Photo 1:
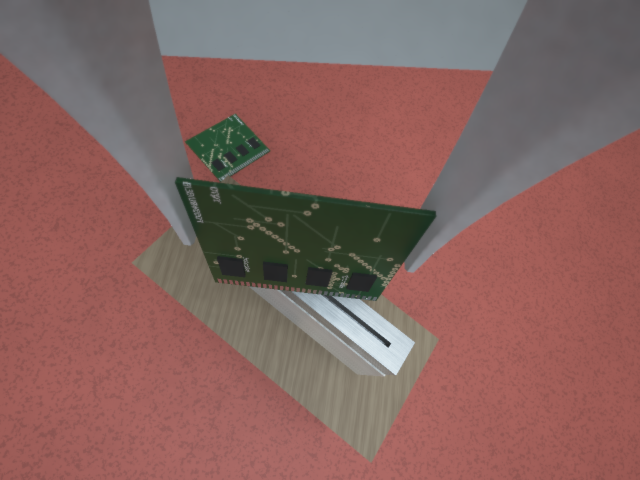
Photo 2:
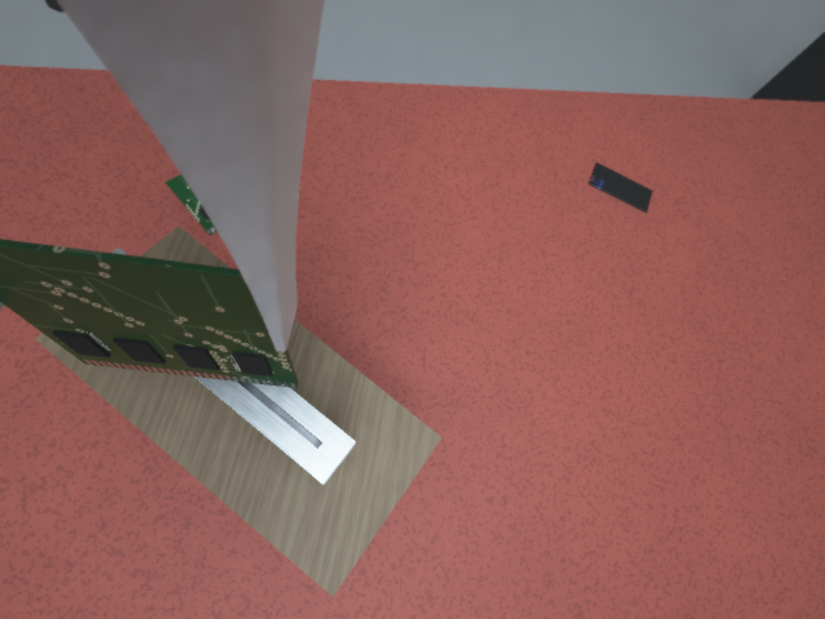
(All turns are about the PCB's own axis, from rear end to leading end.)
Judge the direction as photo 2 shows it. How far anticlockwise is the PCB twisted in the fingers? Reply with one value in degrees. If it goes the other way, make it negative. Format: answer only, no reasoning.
0
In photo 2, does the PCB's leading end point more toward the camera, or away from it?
away
